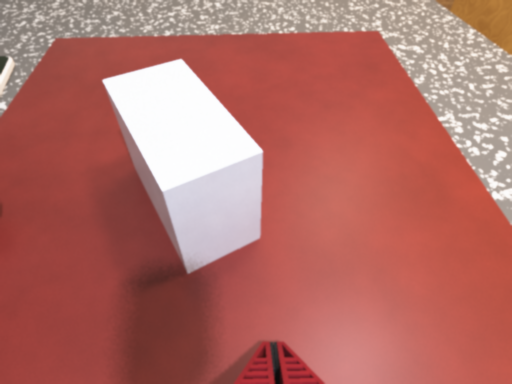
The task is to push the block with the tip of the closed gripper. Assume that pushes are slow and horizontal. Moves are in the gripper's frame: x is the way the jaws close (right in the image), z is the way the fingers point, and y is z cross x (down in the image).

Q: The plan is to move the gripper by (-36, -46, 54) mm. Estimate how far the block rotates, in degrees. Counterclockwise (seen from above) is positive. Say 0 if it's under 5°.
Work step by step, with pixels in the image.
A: The push goes from (273, 349) to (208, 227).
In the image, it goes mostly up.
The center of mass is at (184, 162). Projected to the push's height, it's at (191, 194).
The push's line passes through the center of mass.
Pushing up, through the center of mass, slides it with almost no turn.
Answer: 0
